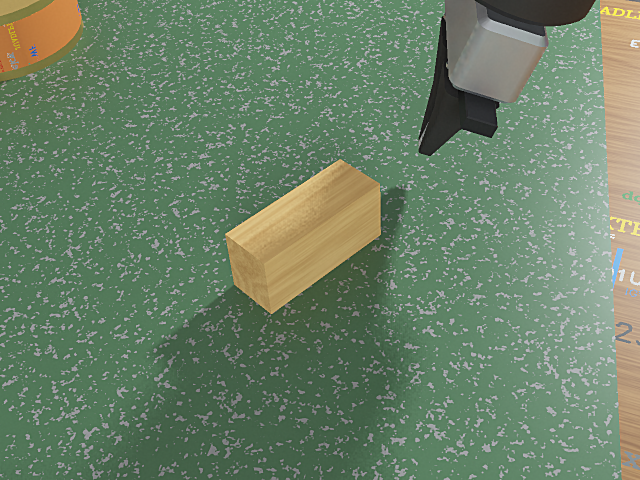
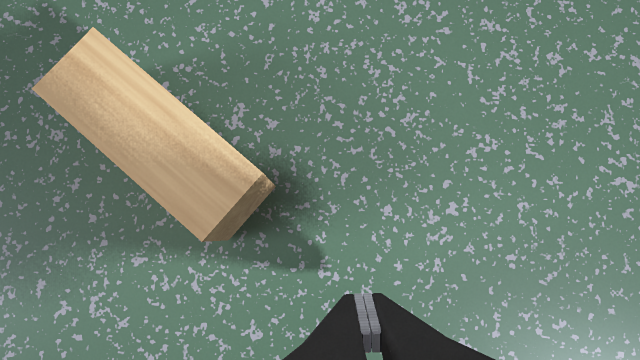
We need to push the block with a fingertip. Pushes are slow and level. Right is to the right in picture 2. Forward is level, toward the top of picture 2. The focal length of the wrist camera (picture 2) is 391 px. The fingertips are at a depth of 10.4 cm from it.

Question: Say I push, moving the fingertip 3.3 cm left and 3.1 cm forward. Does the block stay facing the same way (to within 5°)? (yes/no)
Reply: yes
